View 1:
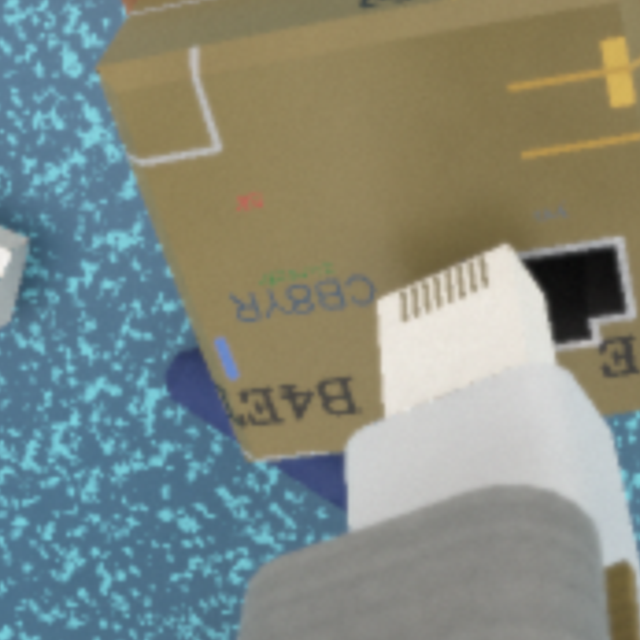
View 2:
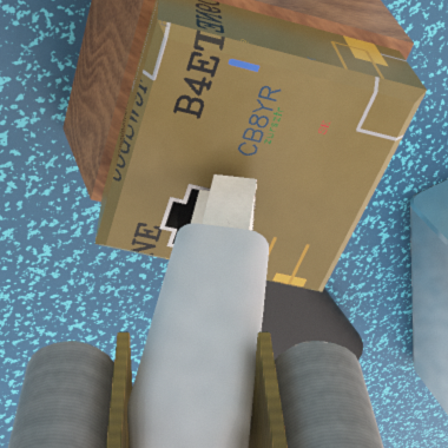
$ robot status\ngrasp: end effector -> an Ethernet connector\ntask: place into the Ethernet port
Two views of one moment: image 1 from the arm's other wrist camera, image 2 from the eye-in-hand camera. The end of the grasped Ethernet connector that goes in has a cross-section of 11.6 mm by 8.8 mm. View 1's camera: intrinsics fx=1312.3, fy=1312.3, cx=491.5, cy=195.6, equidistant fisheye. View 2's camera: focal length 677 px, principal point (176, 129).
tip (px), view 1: (460, 295)
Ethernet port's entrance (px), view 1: (550, 290)
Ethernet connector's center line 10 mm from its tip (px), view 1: (472, 388)
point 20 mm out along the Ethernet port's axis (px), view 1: (557, 453)
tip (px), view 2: (233, 205)
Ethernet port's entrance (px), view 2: (201, 221)
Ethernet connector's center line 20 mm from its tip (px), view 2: (216, 297)
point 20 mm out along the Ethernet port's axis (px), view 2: (206, 309)
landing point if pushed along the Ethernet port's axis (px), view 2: (232, 193)
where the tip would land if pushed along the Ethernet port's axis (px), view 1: (461, 272)

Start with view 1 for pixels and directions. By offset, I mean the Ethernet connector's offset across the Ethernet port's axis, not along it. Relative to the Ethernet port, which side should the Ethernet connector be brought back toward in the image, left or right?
Right

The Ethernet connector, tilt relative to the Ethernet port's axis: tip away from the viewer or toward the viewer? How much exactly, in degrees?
9° toward

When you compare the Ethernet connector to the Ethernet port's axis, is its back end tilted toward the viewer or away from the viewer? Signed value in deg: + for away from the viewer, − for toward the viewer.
9

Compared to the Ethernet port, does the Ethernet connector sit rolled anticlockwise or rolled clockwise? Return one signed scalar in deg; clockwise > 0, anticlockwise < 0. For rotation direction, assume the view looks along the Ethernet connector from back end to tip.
-16

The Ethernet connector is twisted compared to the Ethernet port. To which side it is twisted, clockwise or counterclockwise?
Counterclockwise

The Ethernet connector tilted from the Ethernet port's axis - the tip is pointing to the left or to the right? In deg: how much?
7° left

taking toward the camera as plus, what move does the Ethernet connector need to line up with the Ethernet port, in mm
-1.8 mm

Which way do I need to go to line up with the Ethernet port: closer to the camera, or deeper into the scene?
Deeper into the scene.

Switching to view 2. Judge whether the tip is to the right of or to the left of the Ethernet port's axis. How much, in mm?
5.4 mm right

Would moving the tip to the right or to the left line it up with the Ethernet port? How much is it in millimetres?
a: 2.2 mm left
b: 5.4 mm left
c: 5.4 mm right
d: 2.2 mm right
b

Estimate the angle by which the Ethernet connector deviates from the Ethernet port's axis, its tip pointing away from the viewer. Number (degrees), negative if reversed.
-1
